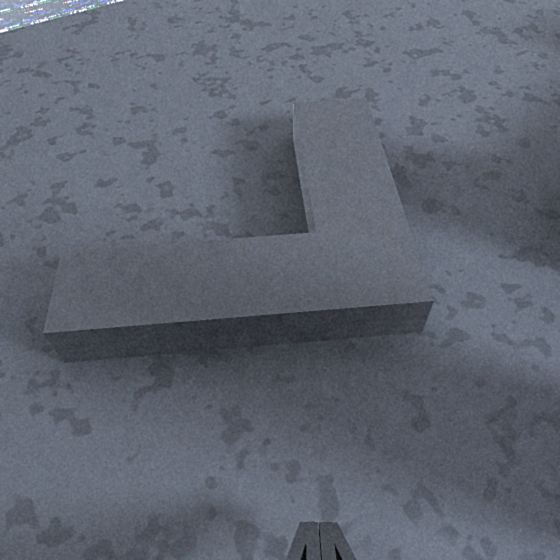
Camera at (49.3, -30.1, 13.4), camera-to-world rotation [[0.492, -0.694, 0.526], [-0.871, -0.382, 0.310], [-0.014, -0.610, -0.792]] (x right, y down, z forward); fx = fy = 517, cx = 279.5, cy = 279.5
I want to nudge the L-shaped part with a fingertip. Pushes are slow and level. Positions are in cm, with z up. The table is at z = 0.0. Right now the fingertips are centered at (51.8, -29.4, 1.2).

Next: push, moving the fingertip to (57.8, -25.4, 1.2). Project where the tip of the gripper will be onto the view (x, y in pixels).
(288, 272)

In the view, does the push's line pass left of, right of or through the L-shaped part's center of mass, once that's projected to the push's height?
Through it

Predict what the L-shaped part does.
It slides along with almost no turn.

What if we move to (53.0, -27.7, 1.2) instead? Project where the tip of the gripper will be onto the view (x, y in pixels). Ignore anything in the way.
(275, 446)

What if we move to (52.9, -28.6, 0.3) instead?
(305, 481)

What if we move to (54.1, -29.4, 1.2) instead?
(361, 441)

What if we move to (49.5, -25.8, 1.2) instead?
(118, 543)
